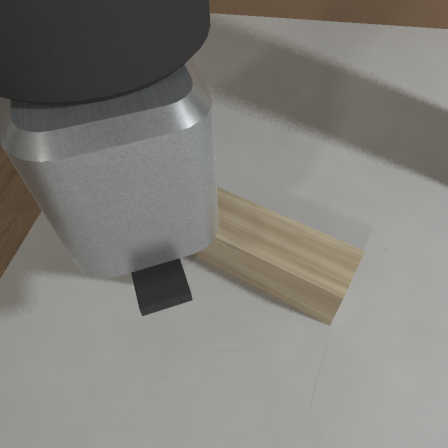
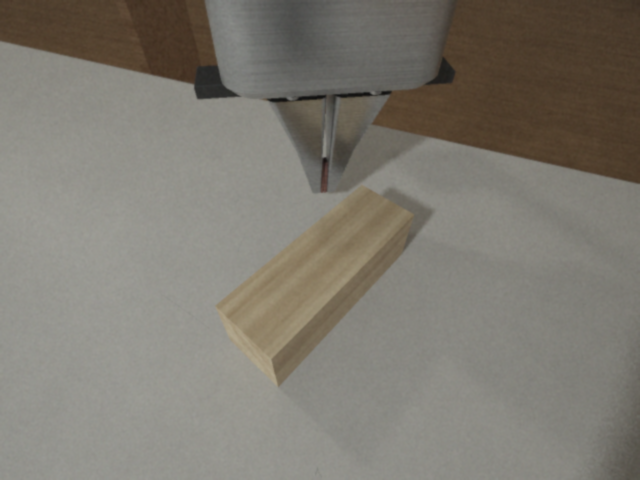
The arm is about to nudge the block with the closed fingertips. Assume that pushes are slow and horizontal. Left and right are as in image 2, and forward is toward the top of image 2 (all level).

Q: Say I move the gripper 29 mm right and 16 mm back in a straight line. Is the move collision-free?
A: No.
